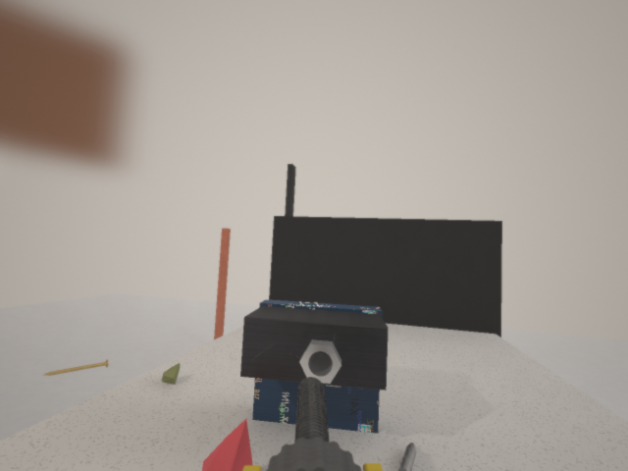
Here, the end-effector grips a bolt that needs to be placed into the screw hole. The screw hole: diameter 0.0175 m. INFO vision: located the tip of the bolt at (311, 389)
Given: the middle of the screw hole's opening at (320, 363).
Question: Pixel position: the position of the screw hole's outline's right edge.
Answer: (332, 366)
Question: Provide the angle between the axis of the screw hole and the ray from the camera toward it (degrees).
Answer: 18°
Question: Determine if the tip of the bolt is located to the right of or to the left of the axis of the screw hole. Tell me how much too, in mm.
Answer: left, 2.5 mm
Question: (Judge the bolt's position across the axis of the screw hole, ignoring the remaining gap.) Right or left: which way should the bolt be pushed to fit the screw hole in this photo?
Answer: It should be pushed to the right.
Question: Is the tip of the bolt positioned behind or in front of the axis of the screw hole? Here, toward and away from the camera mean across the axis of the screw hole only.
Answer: behind
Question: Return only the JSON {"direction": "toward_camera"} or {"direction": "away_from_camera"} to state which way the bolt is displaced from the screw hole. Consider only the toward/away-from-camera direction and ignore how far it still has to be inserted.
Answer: {"direction": "away_from_camera"}
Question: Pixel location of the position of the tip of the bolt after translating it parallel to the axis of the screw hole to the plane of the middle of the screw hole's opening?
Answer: (315, 368)
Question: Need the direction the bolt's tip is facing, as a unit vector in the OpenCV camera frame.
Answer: [0.00, 0.01, 1.00]
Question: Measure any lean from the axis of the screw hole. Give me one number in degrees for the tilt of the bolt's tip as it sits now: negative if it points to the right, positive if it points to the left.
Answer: +7°
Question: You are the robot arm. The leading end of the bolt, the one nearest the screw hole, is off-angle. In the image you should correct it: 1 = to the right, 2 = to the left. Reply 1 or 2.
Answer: 1
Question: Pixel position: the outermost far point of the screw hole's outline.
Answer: (317, 375)
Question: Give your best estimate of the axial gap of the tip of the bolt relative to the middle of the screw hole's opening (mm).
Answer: 35.7 mm
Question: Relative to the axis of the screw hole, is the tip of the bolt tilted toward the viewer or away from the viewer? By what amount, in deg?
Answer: toward, 2°
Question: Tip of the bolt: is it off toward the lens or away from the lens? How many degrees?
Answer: Toward the lens, 2°
